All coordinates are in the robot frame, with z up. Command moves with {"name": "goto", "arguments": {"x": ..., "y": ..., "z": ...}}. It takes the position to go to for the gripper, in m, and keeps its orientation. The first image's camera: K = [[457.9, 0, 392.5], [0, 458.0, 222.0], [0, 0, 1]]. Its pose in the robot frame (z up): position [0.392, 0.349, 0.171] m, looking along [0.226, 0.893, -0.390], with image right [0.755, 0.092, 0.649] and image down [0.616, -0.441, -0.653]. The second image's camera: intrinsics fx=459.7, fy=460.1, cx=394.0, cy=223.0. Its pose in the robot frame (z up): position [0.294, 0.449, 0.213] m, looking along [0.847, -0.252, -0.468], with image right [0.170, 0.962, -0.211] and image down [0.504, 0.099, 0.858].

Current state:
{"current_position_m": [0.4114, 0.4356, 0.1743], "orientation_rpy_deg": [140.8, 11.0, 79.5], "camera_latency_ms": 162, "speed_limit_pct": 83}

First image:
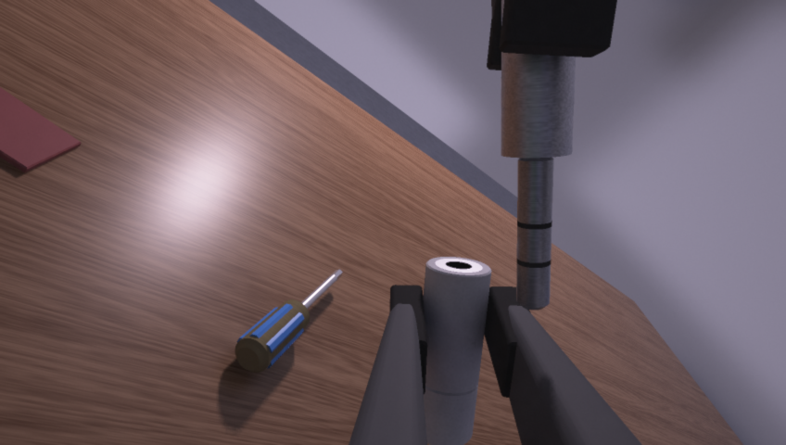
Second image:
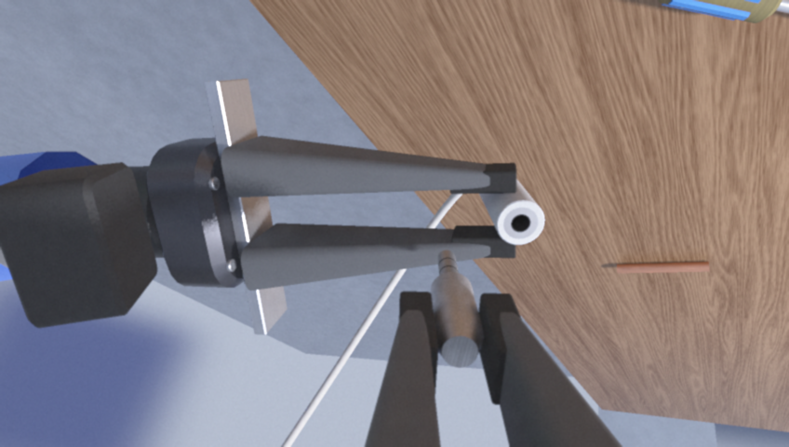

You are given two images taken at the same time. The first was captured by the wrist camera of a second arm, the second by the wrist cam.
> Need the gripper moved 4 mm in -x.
{"name": "goto", "arguments": {"x": 0.4074, "y": 0.4356, "z": 0.1743}}
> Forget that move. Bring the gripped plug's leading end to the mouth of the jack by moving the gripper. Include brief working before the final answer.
Now at [0.4114, 0.4356, 0.1743]
Move by [-0.0060, 0.0244, -0.0136]
x: 0.4114 - 0.0060 = 0.4054
y: 0.4356 + 0.0244 = 0.4600
z: 0.1743 - 0.0136 = 0.1607
Answer: {"name": "goto", "arguments": {"x": 0.4054, "y": 0.4600, "z": 0.1607}}
